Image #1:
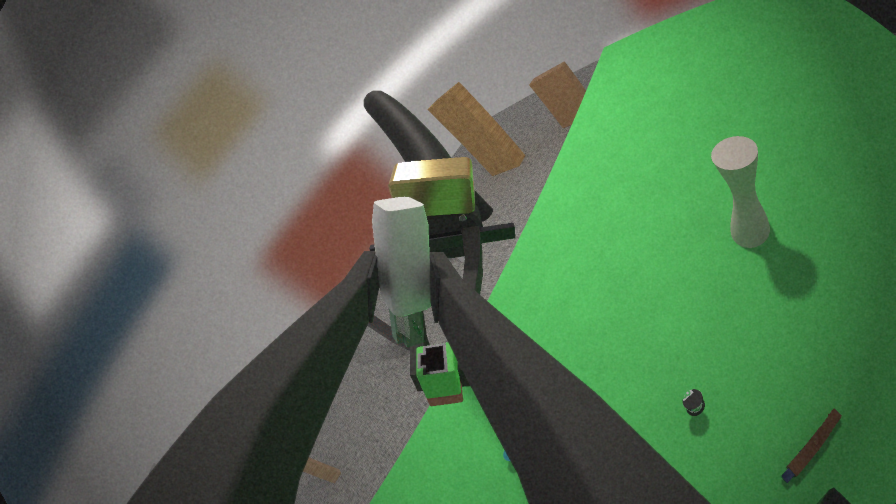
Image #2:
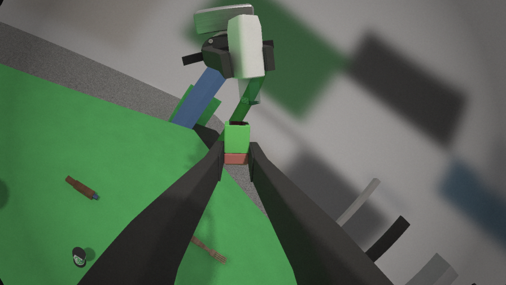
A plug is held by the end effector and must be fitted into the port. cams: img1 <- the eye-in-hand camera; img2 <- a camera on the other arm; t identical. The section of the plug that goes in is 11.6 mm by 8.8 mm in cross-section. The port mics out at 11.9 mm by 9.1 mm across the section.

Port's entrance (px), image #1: [434, 358]
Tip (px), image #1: [409, 336]
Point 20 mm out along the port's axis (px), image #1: [423, 322]
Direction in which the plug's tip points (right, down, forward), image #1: [0.01, 0.92, 0.39]
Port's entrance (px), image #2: [237, 123]
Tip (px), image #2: [250, 103]
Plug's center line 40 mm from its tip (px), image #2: [244, 33]
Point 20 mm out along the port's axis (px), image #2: [238, 89]
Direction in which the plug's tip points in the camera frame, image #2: [0.08, 0.90, 0.44]
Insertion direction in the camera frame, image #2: [-0.06, 0.96, 0.27]
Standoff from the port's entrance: 12.3 mm
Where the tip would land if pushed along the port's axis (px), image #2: [248, 124]
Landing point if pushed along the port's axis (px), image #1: [417, 357]
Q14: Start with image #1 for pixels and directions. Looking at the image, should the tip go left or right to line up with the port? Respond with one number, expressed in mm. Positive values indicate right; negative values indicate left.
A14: +6.2
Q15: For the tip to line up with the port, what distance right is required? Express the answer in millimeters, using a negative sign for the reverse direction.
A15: +6.2
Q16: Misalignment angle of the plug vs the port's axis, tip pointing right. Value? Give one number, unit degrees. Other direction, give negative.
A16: -11.1
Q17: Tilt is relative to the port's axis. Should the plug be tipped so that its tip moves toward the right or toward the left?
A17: Its tip should move toward the right.
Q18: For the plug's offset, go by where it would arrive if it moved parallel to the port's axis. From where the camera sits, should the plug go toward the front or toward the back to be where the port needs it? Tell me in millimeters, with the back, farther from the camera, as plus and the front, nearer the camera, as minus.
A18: -3.5 mm
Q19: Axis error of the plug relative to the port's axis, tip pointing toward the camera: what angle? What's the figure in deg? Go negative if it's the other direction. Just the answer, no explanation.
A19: +6.7
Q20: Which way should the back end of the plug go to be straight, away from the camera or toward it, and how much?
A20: Toward the camera, 6.7 degrees.
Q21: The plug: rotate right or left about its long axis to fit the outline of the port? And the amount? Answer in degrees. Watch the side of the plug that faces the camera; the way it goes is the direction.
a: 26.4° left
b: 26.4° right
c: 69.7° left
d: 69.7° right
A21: a
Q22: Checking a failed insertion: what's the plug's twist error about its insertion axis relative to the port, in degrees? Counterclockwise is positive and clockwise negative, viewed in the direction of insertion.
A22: 26.4°
